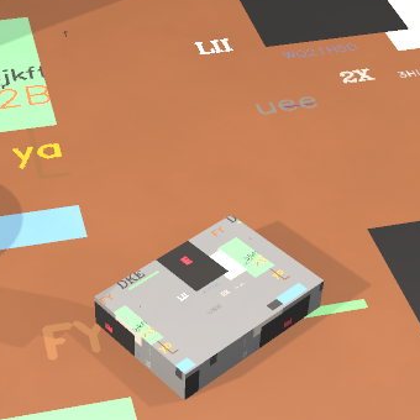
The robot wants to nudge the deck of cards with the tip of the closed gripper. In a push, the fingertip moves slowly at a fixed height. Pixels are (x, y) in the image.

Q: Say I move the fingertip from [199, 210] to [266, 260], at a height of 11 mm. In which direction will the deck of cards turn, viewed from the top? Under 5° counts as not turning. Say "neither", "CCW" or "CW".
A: CW
